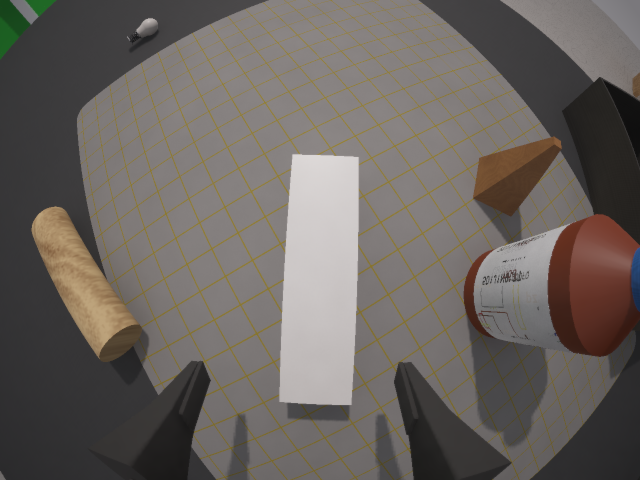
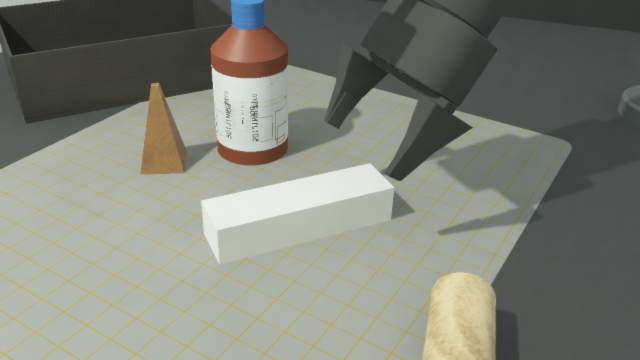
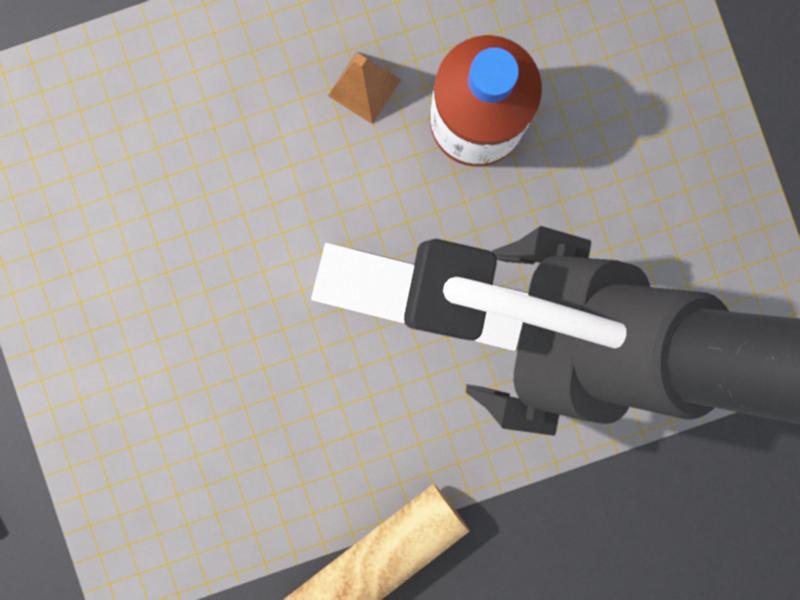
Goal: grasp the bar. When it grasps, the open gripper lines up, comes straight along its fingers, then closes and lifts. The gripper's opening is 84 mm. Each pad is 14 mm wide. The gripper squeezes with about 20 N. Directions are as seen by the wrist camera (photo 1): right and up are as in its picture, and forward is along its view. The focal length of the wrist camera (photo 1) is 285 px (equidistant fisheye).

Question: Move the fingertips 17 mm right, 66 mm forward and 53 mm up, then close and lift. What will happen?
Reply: It's held firmly, and lifts cleanly.

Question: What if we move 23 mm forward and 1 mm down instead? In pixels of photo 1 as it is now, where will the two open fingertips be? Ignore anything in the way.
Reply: (222, 354) and (384, 354)

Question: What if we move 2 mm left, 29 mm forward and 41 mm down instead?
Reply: (229, 409) and (373, 411)

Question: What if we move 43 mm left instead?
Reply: (132, 357) and (297, 374)

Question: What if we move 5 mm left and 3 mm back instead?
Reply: (195, 371) and (386, 375)
